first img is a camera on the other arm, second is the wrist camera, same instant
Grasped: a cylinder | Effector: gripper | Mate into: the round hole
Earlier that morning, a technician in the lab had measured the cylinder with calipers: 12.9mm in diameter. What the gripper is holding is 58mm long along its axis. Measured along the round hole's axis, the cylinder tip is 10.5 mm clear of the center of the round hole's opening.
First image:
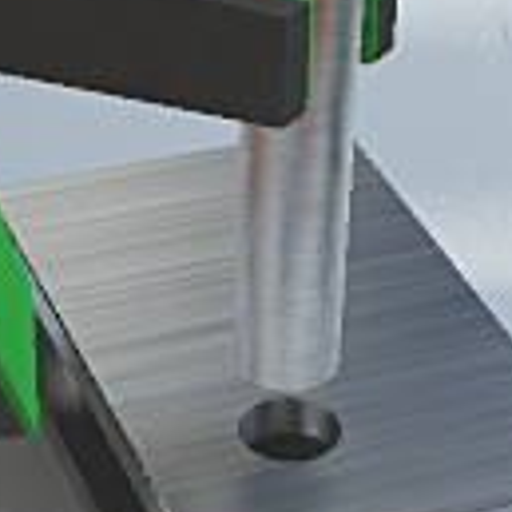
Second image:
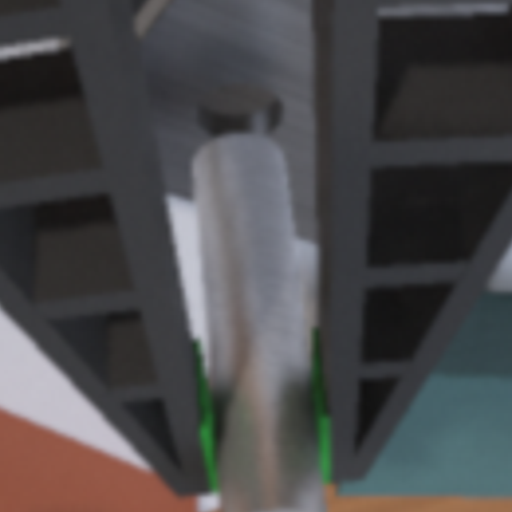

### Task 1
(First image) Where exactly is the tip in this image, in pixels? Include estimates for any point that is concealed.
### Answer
(286, 360)

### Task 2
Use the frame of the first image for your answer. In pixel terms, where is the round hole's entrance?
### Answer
(289, 429)

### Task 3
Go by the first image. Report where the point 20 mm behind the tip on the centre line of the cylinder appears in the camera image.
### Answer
(292, 214)

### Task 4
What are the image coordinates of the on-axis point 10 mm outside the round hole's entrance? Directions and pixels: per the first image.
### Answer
(292, 364)

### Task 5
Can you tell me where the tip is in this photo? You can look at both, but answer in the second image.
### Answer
(238, 163)

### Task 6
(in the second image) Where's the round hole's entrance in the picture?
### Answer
(239, 113)

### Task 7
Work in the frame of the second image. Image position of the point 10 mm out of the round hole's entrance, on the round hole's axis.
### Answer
(241, 163)

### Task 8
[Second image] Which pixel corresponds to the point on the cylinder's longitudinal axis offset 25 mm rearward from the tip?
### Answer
(253, 306)

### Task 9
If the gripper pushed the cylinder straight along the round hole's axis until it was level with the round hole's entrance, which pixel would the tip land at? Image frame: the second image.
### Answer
(236, 110)

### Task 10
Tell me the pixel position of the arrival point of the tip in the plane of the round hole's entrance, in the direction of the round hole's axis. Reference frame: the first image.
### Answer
(283, 429)

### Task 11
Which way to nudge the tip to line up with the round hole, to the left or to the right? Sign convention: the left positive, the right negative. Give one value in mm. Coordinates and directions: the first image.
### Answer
-0.8

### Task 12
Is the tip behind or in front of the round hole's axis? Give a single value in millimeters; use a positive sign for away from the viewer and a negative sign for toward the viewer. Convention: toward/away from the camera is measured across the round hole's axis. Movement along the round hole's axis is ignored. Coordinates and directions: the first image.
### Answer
0.0
